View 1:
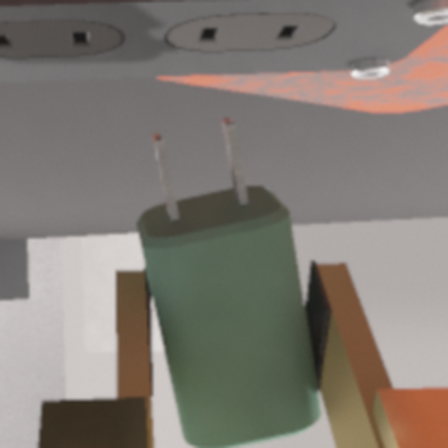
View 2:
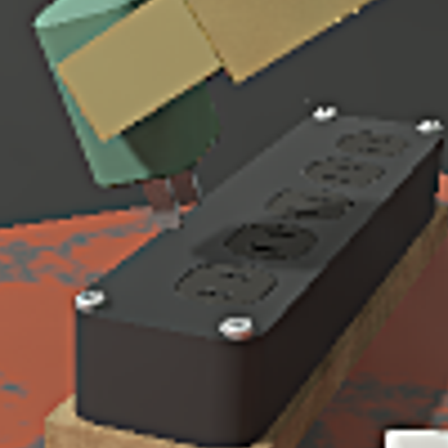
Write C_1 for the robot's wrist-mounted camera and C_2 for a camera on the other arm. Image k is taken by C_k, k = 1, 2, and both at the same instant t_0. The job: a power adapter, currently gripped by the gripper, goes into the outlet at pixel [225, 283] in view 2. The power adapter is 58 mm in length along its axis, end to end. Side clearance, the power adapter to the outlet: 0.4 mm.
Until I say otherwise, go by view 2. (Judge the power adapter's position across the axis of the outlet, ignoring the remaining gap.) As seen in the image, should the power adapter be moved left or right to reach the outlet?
Right
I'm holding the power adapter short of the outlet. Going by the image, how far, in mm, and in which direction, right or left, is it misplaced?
11 mm, left
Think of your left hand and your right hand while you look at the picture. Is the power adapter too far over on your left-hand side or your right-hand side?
It's too far over on the left-hand side.
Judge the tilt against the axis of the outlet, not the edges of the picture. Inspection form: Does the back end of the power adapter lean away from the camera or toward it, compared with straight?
The back end leans 4° toward the camera.
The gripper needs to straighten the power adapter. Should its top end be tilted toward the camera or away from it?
away
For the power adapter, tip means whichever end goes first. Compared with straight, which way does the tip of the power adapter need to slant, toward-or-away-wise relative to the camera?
Toward the camera
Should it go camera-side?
Yes.
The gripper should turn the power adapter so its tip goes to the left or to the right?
So the tip goes to the left.
